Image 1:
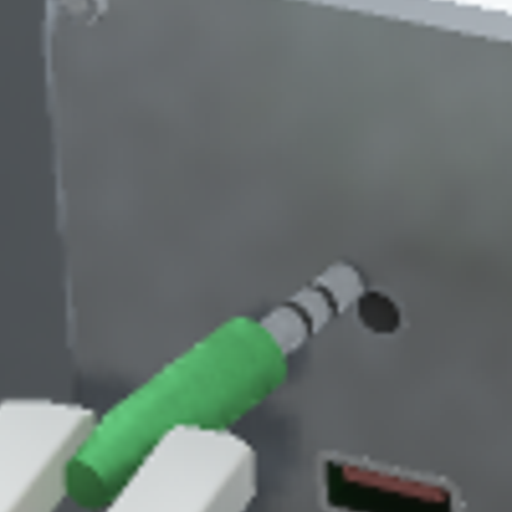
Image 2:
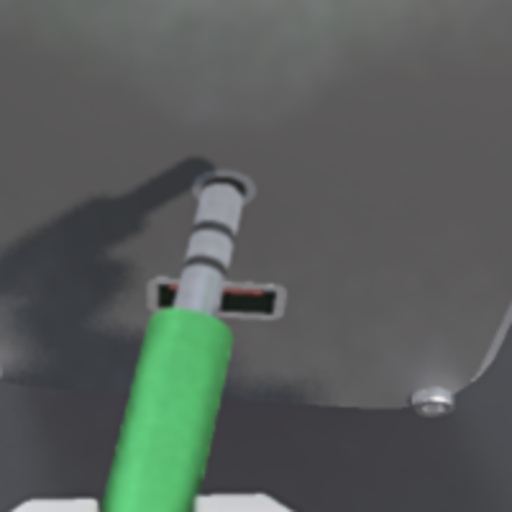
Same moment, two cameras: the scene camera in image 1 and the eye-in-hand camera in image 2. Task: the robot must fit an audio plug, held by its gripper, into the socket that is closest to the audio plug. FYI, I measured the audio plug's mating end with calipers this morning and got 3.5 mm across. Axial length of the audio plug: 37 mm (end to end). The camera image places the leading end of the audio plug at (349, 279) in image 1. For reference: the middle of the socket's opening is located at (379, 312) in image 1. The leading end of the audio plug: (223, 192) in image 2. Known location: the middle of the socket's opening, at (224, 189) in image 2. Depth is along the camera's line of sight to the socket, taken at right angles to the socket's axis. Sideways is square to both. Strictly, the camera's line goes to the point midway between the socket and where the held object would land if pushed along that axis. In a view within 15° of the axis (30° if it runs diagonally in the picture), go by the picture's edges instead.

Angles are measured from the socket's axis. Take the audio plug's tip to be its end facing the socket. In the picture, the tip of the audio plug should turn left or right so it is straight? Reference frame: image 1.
left
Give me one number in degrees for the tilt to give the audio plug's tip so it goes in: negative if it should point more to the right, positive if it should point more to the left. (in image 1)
+6°
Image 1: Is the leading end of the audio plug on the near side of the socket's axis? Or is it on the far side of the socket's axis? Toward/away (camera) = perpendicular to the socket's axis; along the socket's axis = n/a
near side
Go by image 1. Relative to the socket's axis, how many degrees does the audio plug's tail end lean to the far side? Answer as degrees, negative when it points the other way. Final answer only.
5
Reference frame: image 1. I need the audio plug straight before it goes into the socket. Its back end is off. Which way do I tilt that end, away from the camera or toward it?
Toward the camera.
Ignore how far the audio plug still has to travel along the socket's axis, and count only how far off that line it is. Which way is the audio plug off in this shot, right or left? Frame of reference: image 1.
It's off to the left.
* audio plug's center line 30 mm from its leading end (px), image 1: (136, 444)
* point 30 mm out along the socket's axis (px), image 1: (213, 490)
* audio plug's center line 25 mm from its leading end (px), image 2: (161, 454)
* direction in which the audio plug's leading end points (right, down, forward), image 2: [0.21, -0.87, 0.45]
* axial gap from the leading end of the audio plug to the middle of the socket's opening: 4.8 mm
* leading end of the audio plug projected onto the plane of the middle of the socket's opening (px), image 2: (226, 148)
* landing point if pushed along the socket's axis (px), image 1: (374, 252)
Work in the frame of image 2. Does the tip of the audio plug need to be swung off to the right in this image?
No.
